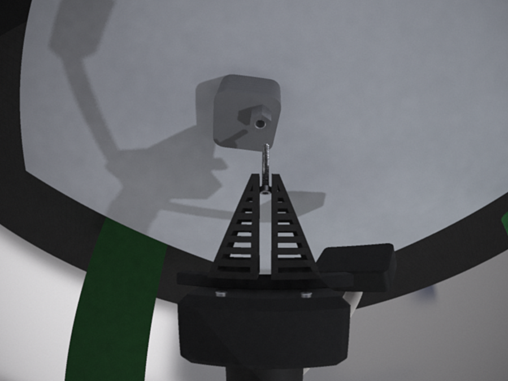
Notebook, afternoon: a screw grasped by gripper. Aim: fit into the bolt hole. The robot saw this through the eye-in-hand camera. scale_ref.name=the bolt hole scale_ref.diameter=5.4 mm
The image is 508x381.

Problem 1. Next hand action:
Swing the screw's back end 16 degrees nearer to the camera, pivoting on its tip. Shift the screw 3.7 mm to the left and 9.2 mm nearer to the camera. Then push it straight in.

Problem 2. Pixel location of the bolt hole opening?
(260, 124)

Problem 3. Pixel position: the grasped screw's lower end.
(265, 145)

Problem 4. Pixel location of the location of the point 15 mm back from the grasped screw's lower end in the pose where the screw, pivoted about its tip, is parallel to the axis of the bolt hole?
(265, 164)

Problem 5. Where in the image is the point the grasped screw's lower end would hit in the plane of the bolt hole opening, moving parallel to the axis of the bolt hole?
(266, 137)
